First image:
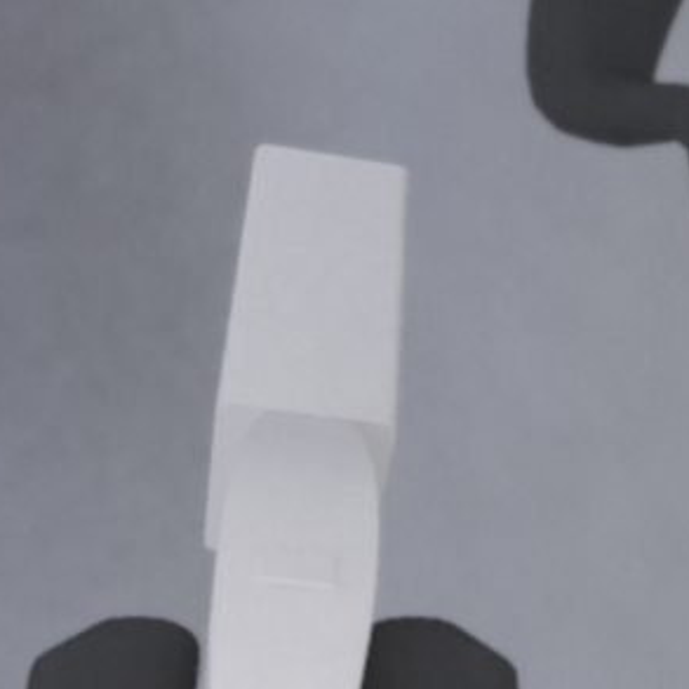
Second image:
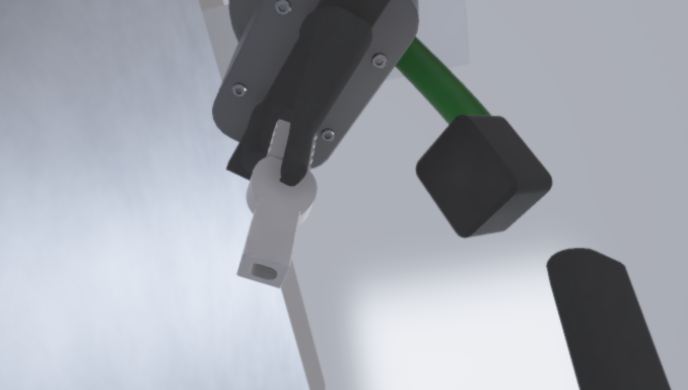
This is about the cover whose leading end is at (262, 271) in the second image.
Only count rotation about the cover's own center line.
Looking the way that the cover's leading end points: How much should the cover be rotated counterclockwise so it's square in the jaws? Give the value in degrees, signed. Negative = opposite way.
10
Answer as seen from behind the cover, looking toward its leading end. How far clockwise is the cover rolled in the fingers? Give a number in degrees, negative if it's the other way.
10
